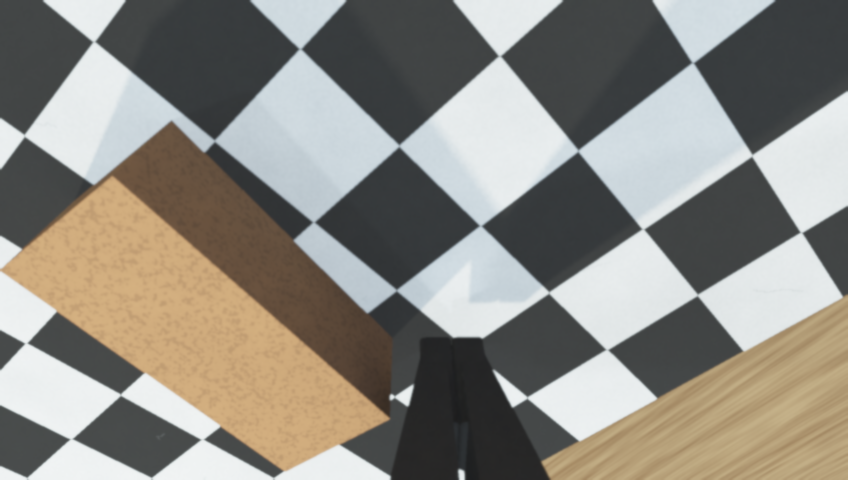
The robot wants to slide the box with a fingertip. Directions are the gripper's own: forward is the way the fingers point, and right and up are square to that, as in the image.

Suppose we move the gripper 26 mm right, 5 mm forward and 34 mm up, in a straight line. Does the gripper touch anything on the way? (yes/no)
no

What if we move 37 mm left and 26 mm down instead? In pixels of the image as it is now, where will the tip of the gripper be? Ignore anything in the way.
(319, 428)

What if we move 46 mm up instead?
(456, 205)
